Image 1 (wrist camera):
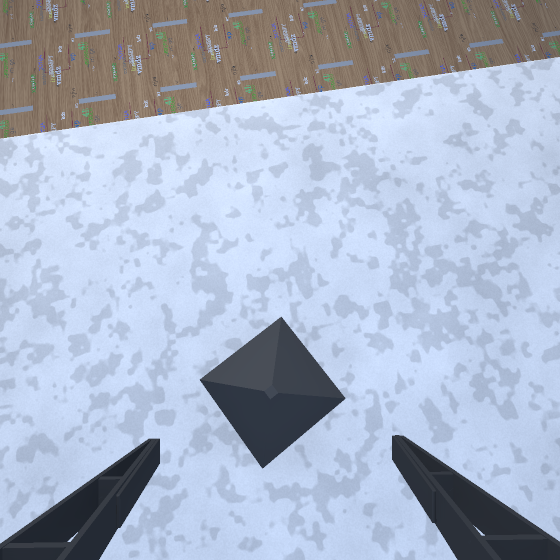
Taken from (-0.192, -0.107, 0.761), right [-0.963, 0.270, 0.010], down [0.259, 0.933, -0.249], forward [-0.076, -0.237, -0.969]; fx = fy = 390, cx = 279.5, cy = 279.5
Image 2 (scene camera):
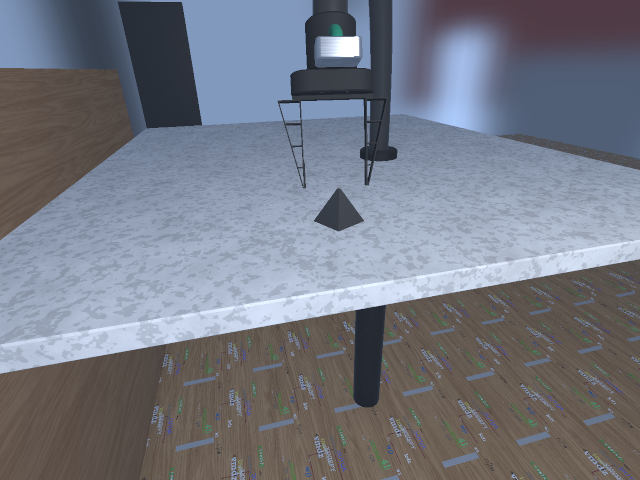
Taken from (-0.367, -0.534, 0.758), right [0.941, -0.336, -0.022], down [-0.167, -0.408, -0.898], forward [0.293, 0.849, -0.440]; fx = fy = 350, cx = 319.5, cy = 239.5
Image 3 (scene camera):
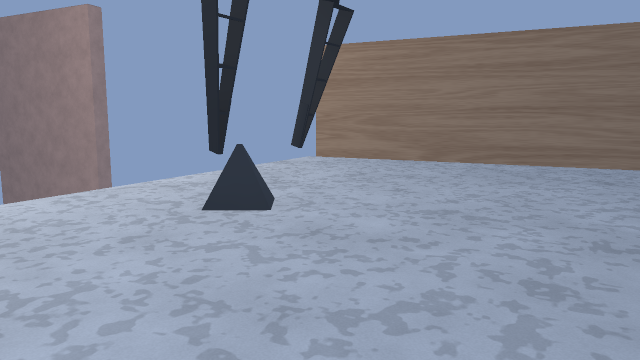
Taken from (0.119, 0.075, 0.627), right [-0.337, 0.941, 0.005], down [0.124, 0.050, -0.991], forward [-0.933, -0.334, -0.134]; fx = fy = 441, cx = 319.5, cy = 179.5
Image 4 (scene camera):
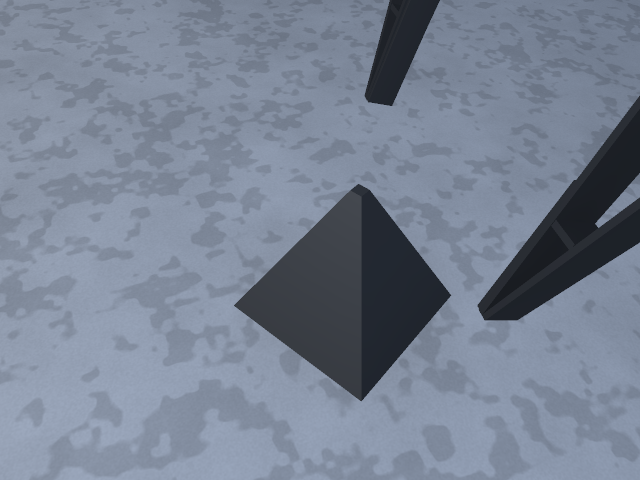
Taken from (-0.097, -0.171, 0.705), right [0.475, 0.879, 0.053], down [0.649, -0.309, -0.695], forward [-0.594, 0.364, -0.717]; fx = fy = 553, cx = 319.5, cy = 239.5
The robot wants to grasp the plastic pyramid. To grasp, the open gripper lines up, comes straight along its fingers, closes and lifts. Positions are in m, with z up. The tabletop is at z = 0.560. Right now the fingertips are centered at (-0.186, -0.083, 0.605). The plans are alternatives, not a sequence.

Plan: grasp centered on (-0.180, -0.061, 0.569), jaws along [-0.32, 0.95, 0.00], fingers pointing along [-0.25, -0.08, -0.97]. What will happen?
A finger hits the plastic pyramid on the way in.

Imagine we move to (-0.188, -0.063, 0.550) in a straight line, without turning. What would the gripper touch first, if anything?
The table
